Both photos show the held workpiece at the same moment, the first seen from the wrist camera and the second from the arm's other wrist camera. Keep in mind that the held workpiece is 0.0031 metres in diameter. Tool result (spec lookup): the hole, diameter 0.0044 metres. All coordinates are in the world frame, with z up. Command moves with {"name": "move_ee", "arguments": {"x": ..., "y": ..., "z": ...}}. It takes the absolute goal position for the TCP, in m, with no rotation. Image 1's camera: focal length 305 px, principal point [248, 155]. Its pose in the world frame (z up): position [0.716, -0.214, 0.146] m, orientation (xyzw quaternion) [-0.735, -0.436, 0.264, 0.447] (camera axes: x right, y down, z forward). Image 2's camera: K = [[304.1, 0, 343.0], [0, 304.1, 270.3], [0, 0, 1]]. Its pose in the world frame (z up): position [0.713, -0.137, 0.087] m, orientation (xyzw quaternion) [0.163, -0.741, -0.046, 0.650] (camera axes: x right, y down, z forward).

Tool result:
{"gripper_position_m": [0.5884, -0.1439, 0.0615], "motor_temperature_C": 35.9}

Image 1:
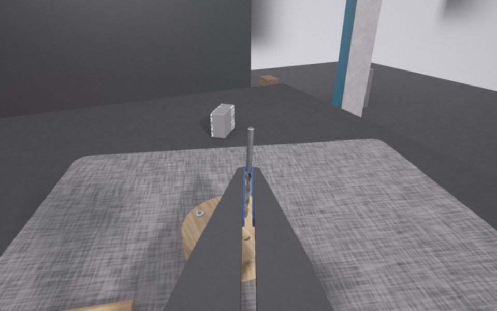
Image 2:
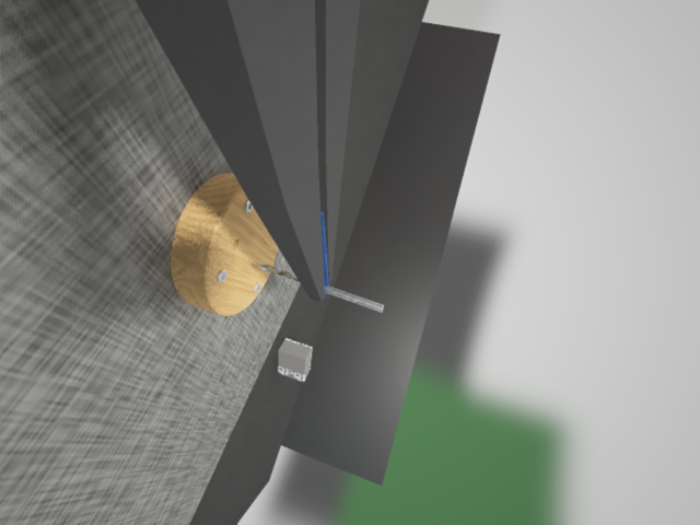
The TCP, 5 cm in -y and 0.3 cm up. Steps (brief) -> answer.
Now at [0.5884, -0.1439, 0.0615]
Move by [0.0000, -0.0500, 0.0030]
x: 0.5884 + 0.0000 = 0.5884
y: -0.1439 - 0.0500 = -0.1939
z: 0.0615 + 0.0030 = 0.0645
Final answer: {"name": "move_ee", "arguments": {"x": 0.5884, "y": -0.1939, "z": 0.0645}}
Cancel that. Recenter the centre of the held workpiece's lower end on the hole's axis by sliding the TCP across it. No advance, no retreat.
{"name": "move_ee", "arguments": {"x": 0.5969, "y": -0.1483, "z": 0.0615}}
